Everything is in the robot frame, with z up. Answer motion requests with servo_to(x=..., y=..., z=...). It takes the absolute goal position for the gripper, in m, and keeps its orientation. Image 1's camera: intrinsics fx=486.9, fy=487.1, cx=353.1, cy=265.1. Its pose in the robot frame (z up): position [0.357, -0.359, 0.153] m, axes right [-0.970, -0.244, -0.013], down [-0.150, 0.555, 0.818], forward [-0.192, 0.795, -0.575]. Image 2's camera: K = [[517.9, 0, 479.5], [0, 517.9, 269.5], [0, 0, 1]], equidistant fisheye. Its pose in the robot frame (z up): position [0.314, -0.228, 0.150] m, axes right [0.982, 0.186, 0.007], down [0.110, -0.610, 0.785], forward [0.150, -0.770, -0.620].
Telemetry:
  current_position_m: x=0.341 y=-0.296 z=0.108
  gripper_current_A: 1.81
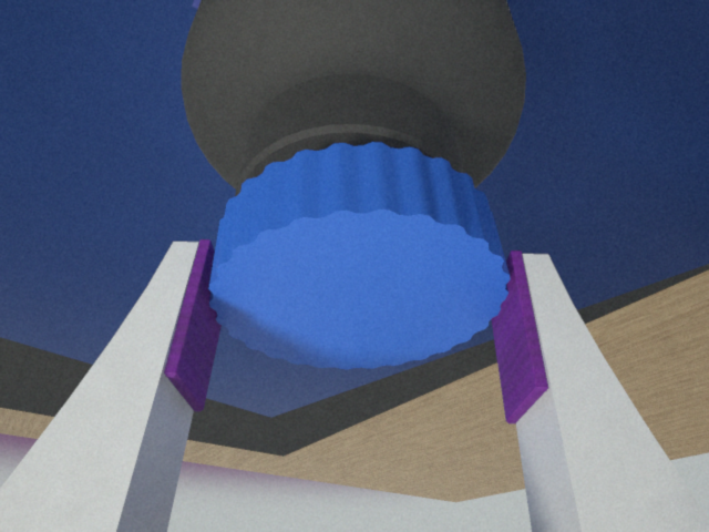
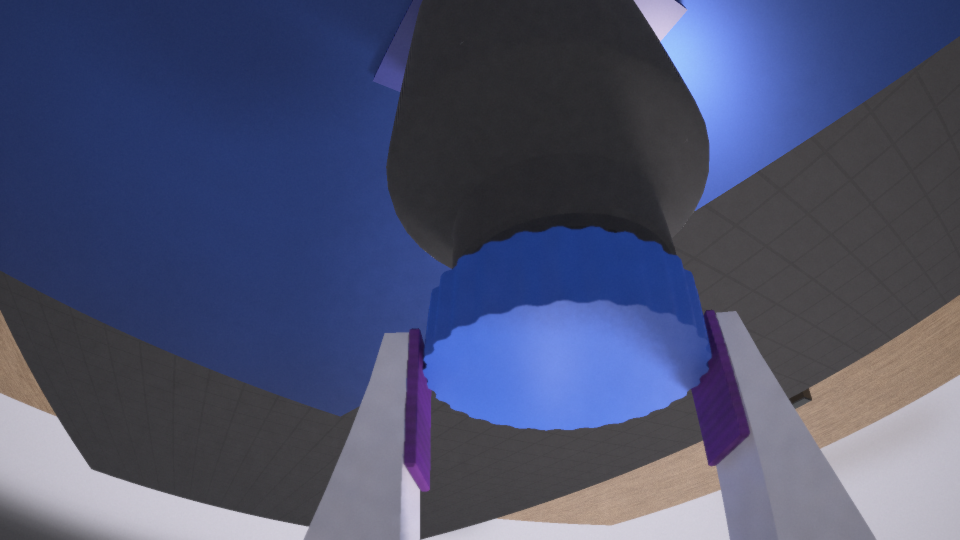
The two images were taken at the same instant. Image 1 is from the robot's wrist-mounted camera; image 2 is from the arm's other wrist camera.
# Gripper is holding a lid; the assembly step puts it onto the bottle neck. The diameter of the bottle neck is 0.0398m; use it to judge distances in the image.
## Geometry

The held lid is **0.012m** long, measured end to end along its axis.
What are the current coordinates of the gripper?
x=0.341 y=-0.296 z=0.108
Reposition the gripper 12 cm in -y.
servo_to(x=0.341, y=-0.416, z=0.108)
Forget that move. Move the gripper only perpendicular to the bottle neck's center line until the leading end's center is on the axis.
servo_to(x=0.342, y=-0.296, z=0.108)
